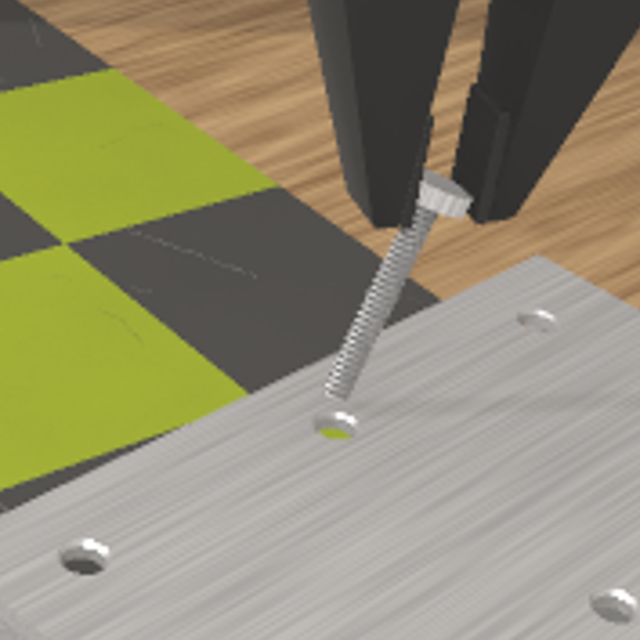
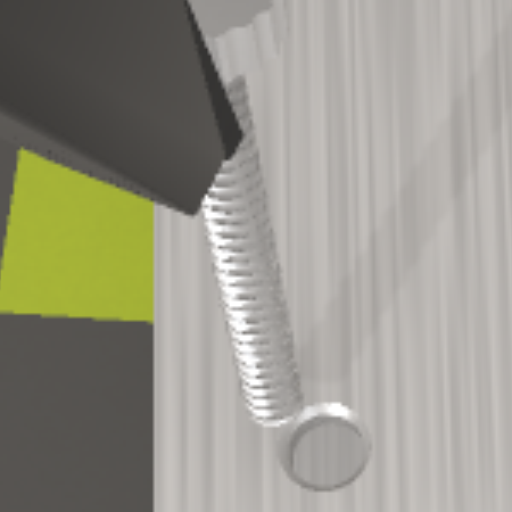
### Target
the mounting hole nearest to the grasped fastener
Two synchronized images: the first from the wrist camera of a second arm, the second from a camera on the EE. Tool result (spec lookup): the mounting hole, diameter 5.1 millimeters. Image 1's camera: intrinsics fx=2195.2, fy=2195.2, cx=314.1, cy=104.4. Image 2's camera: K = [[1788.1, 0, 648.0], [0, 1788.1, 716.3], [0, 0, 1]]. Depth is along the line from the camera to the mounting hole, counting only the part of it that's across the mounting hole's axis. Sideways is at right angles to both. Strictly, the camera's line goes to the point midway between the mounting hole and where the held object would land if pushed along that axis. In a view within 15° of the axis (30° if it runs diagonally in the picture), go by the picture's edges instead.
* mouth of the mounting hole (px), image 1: [336, 425]
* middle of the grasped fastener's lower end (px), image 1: [333, 395]
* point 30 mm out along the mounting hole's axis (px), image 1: [376, 222]
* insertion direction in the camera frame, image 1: [-0.16, 0.89, 0.44]
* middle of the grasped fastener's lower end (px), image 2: [275, 406]
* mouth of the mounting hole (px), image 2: [324, 447]
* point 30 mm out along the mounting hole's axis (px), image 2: [218, 230]
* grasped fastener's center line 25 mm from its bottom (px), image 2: [209, 84]
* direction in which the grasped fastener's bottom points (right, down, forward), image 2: [-0.03, 0.55, 0.83]
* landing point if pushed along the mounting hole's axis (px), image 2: [281, 419]
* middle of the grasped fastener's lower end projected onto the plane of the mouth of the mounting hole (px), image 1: [331, 409]
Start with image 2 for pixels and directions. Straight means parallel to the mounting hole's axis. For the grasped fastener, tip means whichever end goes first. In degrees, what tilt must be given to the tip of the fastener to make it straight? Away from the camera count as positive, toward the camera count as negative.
+18°
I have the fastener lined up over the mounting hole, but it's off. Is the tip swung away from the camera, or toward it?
Toward the camera.
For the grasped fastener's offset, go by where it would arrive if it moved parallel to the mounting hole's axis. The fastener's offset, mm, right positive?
-2 mm
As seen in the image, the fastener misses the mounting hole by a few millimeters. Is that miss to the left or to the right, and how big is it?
To the left, 2 mm
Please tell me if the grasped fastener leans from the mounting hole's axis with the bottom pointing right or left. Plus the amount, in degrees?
left, 11°
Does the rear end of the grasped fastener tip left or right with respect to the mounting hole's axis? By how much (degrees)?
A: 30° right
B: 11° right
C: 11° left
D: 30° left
B
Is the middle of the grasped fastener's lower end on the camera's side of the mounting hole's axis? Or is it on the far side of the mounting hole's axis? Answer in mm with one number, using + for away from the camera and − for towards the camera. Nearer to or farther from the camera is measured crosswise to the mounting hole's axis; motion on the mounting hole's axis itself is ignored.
3
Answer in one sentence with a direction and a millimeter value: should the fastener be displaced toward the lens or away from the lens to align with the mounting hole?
It should be displaced 3 mm toward the lens.
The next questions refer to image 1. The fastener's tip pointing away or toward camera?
toward
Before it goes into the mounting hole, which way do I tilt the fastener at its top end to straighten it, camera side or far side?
Camera side
